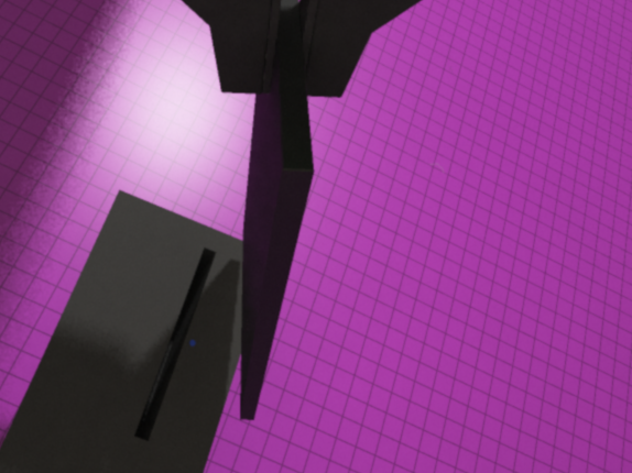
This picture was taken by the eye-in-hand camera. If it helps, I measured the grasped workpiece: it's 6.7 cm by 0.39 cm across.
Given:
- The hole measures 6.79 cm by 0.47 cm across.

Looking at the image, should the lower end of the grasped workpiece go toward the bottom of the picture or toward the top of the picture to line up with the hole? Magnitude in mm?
Down, 5.3 mm

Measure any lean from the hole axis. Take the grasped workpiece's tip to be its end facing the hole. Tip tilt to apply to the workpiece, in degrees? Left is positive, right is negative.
+12°

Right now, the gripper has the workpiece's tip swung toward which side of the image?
Right

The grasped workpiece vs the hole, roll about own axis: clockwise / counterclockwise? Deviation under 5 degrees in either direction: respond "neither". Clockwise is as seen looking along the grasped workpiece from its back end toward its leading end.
Counterclockwise

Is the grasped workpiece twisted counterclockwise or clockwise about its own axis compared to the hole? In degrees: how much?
Counterclockwise, 14 degrees

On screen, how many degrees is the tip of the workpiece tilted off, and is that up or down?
17°, down

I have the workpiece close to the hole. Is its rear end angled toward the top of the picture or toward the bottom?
Top
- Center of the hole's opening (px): [178, 337]
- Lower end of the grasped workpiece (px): [247, 312]
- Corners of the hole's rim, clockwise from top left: [204, 247], [216, 252], [148, 441], [134, 436]
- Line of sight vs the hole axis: 13 degrees
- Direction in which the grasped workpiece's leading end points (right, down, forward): [-0.02, 0.56, 0.83]

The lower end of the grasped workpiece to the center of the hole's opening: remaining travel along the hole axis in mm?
Hard to tell from nearly end-on: about 12 to 31 mm. A look from the side would settle it.
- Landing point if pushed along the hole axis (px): [231, 324]
